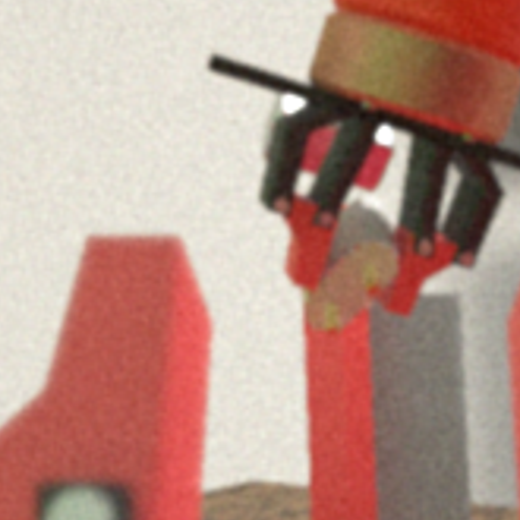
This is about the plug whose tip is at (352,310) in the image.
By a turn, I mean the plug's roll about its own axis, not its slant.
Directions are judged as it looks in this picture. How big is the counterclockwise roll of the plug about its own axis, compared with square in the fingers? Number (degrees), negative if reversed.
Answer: -21.7
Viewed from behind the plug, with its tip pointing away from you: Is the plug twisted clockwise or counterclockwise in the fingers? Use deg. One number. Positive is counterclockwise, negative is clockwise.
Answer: 21.7
